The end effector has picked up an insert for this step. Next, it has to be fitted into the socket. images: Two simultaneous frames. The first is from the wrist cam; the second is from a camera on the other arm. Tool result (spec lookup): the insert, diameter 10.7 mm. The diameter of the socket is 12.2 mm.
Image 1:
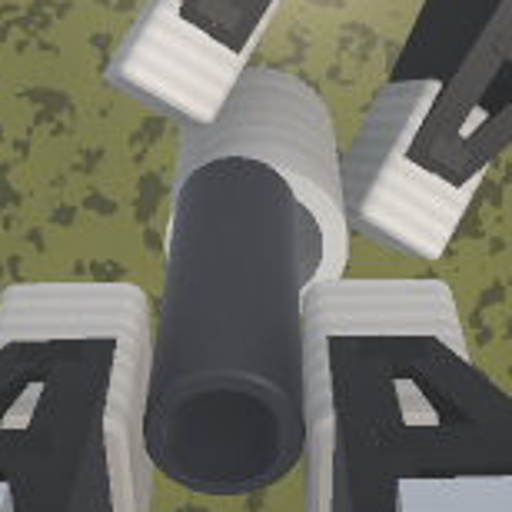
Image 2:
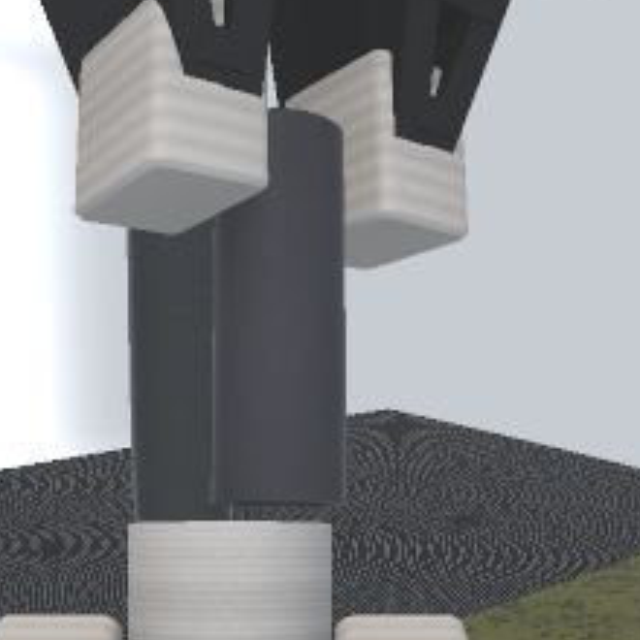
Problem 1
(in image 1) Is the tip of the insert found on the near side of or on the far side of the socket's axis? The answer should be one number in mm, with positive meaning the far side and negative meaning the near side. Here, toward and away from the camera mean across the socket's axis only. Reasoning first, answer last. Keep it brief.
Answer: Image 1: leading end at [236, 211], socket at [256, 247]
Image 2: leading end at [278, 504], socket at [229, 524]
Let g be the gap along the axis, d the offset away from image 1's camera, and s the offset to the right in image 1
s ≈ -1.9 mm
In image 1 it looks -3.2 mm out along the axis: 0.49 g + 0.87 d + 0.02 s = -3.2
In image 2 it looks 1.6 mm out along the axis: 1.0 g - 0.02 d + 0.01 s = 1.6
Solving: g = 1.5 mm, d = -4.5 mm
Final answer: -4.5
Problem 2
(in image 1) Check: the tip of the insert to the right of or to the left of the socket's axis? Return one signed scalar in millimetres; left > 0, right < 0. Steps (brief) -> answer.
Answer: Leading end at [236, 211], socket at [256, 247]
Gap along the axis ≈ 1.5 mm
Pushed straight in, it lands at [236, 203]
Its miss has a component of 21.2 px left
Scale that way ≈ 11.12 px/mm
Offset = 21.2 / 11.12 = 1.9 mm
Final answer: 1.9
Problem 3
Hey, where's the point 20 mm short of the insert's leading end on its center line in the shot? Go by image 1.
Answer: [229, 339]
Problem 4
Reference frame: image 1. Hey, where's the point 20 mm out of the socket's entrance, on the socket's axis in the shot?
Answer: [255, 377]
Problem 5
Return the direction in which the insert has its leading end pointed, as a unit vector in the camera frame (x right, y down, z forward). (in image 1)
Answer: [0.02, -0.50, 0.86]
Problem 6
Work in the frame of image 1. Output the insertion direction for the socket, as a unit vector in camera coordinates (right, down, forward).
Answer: [0.01, -0.50, 0.87]
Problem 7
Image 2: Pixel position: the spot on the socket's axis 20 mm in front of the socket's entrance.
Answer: [230, 286]
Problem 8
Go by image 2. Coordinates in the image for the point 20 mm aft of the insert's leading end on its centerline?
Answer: [279, 260]
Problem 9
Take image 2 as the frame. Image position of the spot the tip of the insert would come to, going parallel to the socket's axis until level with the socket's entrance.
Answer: [278, 523]
